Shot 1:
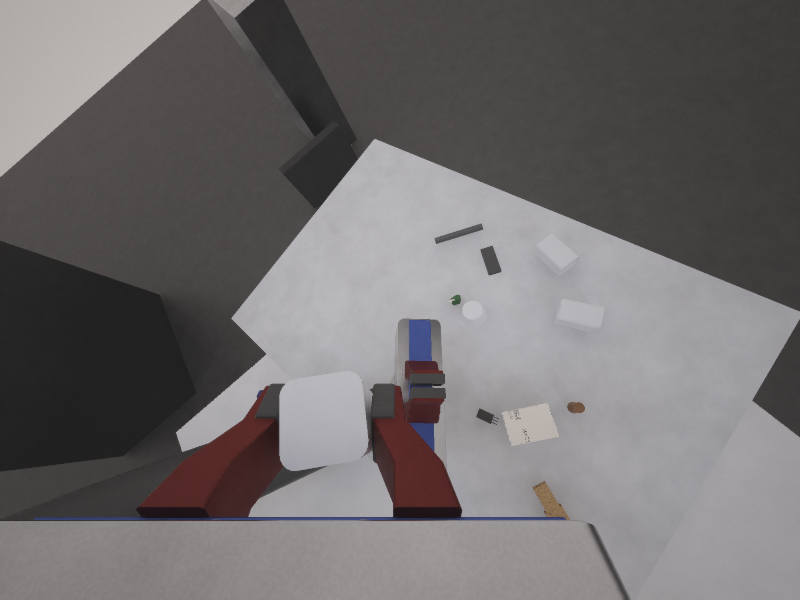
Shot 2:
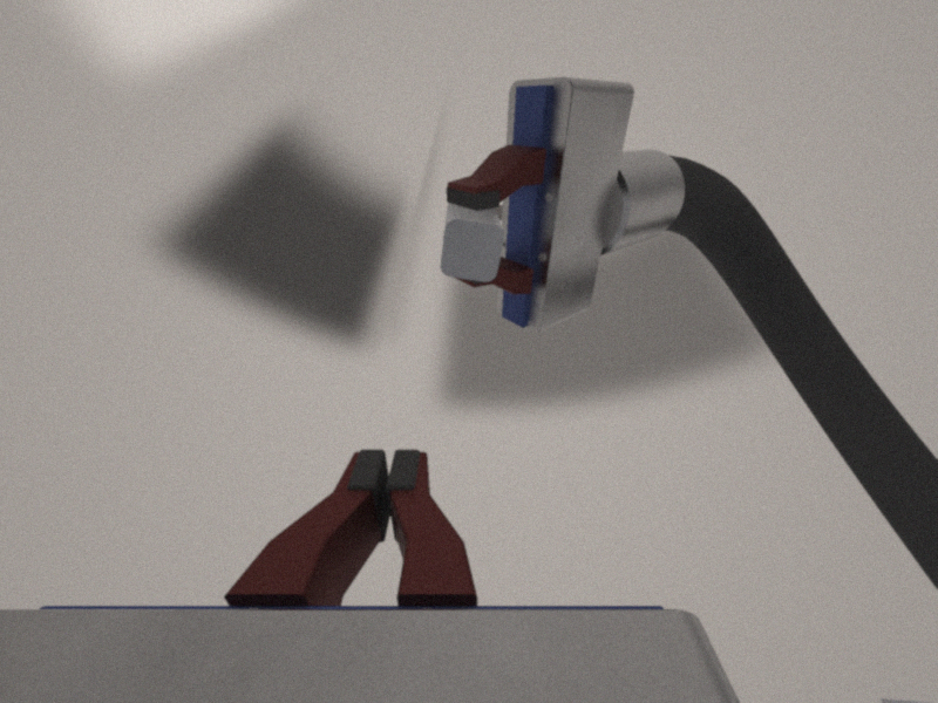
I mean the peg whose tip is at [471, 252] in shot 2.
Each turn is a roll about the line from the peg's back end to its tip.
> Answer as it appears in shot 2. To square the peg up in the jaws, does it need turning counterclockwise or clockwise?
counterclockwise
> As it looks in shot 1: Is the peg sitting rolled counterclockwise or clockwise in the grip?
counterclockwise
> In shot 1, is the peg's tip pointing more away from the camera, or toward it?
away
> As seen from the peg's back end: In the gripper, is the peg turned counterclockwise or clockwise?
counterclockwise
